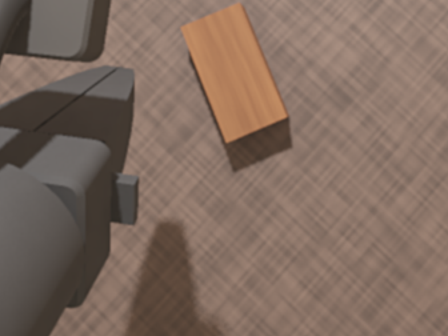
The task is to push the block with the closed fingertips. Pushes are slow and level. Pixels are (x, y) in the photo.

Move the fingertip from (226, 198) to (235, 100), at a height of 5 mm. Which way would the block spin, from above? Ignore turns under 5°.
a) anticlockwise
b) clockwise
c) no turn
c
